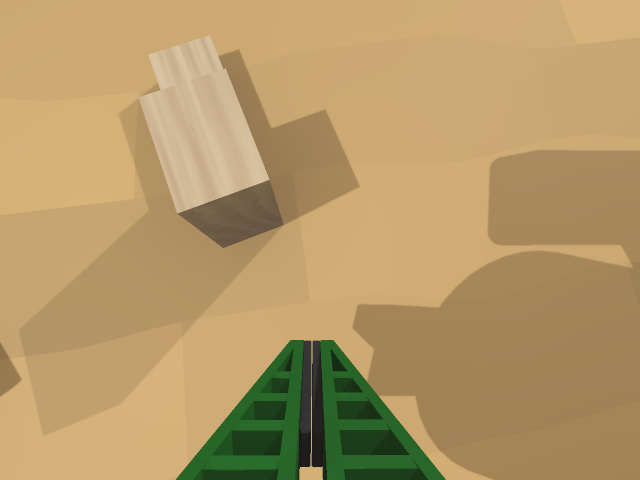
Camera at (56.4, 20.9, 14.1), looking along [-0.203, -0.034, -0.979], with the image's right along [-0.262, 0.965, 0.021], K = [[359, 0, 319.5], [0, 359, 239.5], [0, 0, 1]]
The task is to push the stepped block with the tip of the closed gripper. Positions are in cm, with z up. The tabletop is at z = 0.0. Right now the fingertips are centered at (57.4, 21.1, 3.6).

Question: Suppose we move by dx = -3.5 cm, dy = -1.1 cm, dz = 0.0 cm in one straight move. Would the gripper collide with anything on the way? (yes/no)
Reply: no
